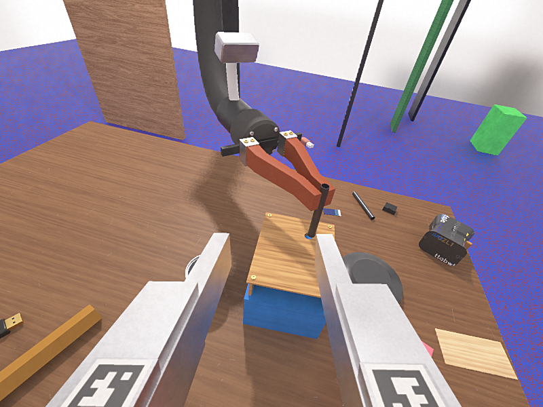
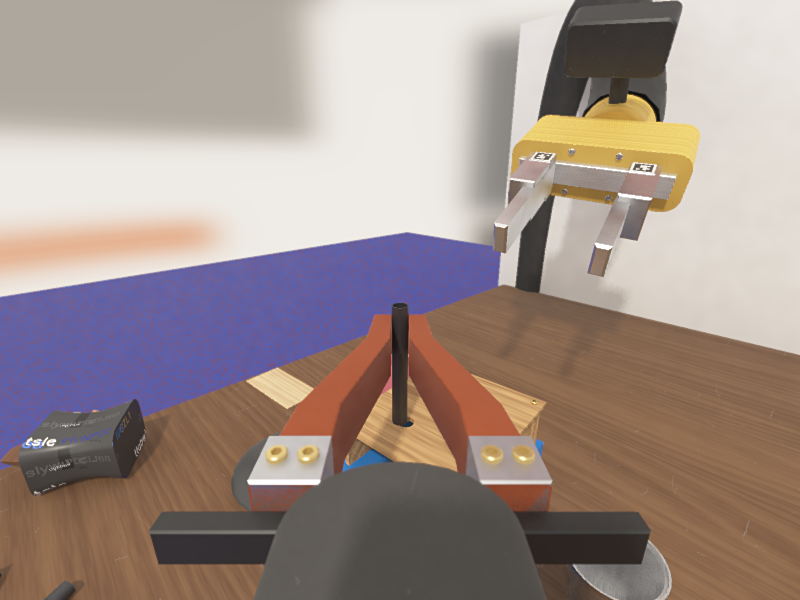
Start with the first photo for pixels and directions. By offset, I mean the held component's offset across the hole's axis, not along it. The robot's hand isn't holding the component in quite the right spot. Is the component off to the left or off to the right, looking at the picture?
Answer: It's off to the right.
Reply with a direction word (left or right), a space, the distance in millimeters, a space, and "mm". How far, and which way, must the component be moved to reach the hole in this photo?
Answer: left 2.5 mm
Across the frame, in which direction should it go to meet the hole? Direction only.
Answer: left
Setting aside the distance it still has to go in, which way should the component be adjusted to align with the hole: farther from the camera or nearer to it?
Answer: Nearer
